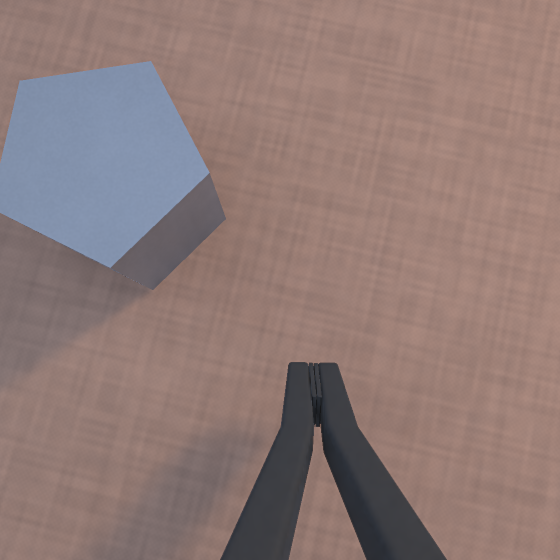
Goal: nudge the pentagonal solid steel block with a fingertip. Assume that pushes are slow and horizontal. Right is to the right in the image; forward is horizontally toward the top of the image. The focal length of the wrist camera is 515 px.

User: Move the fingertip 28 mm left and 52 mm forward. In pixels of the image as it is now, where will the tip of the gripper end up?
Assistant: (210, 185)

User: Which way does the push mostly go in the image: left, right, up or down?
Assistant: up

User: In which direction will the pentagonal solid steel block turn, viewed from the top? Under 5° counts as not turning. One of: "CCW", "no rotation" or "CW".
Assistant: CCW
